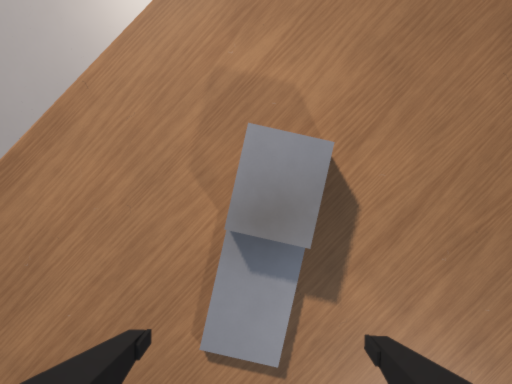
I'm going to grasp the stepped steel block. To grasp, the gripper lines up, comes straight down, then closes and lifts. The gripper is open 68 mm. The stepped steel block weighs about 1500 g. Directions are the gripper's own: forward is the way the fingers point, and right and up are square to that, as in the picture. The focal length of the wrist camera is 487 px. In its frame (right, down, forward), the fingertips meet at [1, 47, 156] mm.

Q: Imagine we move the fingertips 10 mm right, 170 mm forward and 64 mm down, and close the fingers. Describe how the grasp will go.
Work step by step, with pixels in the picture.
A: Open fingertips: [221, 354] and [322, 356]
Their height above the table: 18 mm
Way in: clear.
Between the pads: nothing. They close 8 mm short of it.
Answer: The fingers miss it, and close on air.

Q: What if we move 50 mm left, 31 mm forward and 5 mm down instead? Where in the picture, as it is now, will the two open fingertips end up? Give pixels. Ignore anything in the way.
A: [39, 320] and [215, 324]

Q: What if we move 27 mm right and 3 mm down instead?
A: [234, 346] and [447, 351]

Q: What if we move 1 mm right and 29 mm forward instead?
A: [172, 312] and [350, 317]

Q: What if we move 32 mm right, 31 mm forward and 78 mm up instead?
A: [258, 108] and [437, 112]

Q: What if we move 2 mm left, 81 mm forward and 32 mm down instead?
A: [184, 351] and [324, 355]

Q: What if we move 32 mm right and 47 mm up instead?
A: [253, 193] and [467, 197]
